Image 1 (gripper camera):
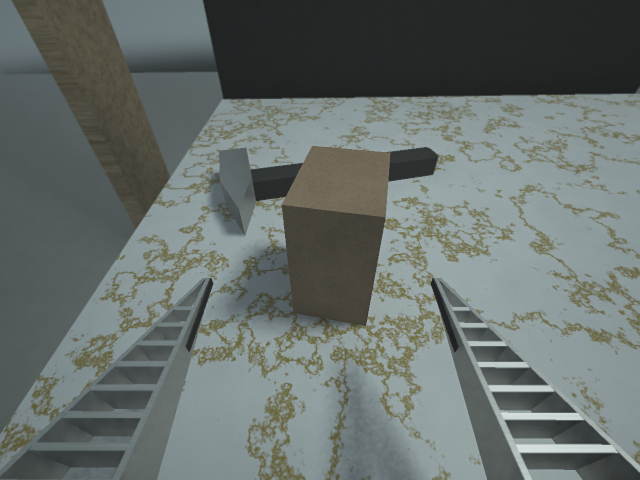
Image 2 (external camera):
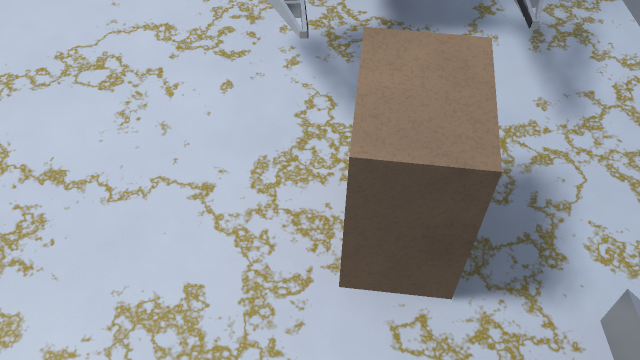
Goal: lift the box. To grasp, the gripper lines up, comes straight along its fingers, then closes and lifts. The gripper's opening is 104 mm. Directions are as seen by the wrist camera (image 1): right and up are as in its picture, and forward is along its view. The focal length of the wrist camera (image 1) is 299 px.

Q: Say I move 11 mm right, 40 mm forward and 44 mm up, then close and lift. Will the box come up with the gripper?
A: Yes.

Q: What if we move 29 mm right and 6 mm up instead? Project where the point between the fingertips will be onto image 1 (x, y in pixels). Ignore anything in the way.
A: (382, 267)

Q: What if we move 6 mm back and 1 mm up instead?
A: (321, 280)
